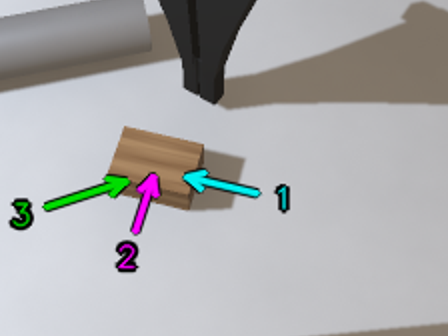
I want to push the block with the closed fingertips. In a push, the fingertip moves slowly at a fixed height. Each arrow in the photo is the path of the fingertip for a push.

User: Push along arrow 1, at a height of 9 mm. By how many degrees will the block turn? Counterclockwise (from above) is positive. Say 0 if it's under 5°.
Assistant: 0
